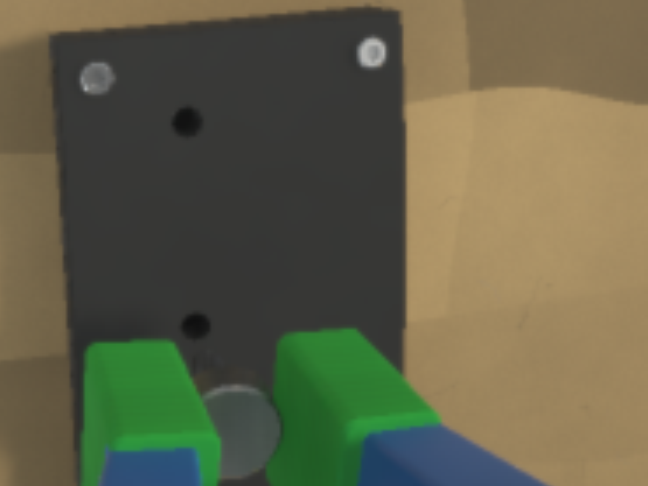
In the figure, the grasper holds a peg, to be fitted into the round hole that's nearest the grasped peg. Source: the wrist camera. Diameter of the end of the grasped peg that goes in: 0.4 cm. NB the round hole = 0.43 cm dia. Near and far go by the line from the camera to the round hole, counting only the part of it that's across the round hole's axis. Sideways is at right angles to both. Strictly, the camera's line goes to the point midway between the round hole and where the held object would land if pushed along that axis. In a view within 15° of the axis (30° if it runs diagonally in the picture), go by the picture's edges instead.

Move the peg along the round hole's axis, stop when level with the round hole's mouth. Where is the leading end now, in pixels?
x=195, y=343
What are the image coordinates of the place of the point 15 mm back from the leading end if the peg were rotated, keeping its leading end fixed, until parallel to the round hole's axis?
x=228, y=404
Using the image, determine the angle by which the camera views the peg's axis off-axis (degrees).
20
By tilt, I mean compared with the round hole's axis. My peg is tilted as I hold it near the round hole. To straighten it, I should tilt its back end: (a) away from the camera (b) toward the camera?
a
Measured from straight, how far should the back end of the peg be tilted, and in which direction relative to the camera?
5°, away from the camera
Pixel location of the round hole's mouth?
x=195, y=326
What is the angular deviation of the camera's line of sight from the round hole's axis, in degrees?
24
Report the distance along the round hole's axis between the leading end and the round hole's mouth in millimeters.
7.3 mm
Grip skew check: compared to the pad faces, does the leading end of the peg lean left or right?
Right
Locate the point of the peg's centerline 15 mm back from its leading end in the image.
x=219, y=398
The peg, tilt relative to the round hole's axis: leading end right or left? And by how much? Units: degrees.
3° right
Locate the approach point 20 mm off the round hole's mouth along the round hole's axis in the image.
x=224, y=379
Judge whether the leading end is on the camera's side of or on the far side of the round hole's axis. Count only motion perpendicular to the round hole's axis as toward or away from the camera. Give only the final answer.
Far side
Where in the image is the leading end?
x=205, y=361
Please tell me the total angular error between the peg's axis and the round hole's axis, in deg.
6
